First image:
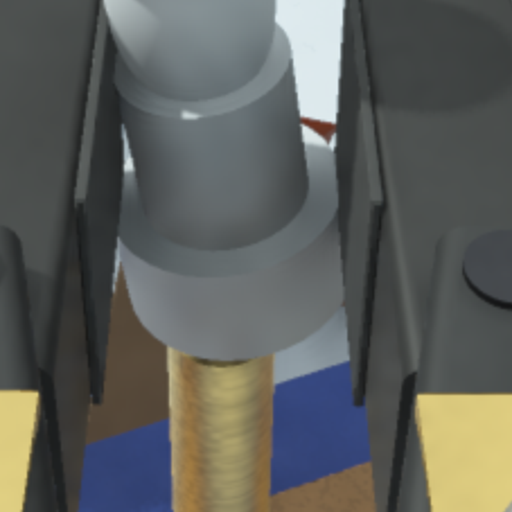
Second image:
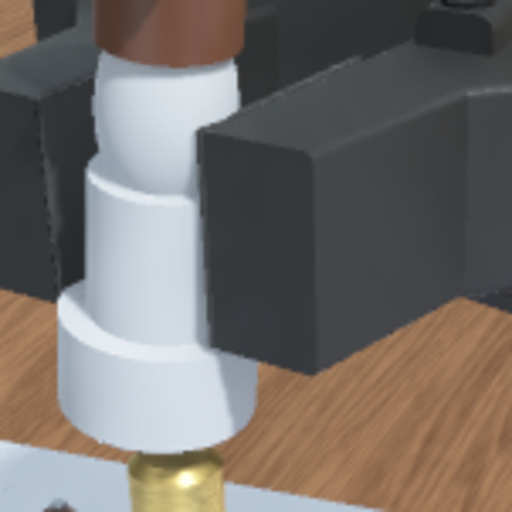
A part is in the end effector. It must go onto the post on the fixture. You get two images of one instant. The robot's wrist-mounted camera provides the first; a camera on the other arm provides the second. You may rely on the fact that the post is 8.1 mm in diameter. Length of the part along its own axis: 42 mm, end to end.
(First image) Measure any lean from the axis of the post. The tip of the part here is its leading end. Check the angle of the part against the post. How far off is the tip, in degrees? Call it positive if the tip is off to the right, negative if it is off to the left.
+7.8°

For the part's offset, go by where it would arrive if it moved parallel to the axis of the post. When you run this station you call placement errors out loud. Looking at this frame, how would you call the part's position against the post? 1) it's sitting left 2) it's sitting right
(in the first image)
2

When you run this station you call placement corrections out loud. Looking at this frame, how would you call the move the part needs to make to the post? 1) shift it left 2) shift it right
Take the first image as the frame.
1

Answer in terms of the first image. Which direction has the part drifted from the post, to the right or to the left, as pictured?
It has drifted to the right.
